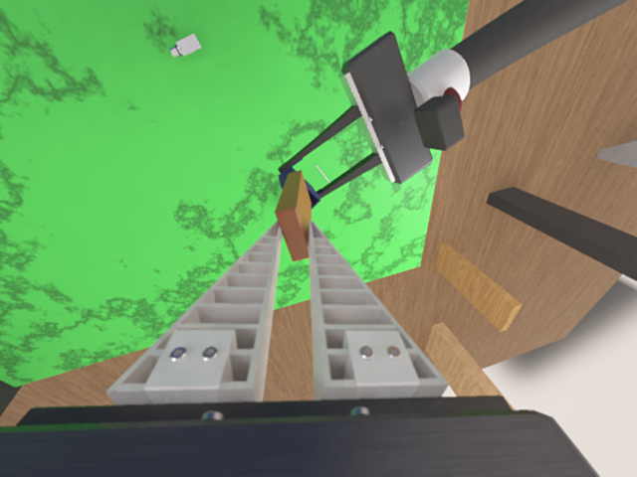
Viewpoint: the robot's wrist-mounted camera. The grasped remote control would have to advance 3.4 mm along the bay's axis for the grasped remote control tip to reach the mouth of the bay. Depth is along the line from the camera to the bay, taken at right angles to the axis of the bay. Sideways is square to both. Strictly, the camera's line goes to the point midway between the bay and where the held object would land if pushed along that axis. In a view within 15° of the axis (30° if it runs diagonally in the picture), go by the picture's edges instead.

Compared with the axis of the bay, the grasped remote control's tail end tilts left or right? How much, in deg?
8 deg left

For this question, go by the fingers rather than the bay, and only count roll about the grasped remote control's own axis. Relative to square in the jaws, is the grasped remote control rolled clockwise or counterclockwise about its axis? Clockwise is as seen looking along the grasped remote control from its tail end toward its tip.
counterclockwise

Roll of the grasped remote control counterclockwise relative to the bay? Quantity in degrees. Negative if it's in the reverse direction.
-29

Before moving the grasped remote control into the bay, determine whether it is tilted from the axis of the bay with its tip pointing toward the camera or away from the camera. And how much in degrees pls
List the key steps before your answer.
Tip at [300, 188]
50 mm back along its center line: [298, 203]
If it were straight, that would be at [308, 205]
The difference has a component of 5.9 px toward the camera
At about 1.06 px/mm, that's 5.9 / 1.06 = 5.6 mm
Its tail end leans asin(5.6 / 50) = 6° that way, so its tip points away from the camera
Answer: 6 deg away

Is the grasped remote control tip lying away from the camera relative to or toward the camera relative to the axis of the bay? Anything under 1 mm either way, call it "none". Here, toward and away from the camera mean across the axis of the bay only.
toward

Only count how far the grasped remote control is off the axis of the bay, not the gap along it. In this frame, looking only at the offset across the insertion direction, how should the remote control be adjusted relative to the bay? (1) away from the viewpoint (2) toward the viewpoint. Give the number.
1
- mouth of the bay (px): [301, 194]
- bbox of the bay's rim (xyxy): [283, 176, 318, 210]
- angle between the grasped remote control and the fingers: 4 deg
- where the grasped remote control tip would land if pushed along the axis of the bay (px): [299, 187]
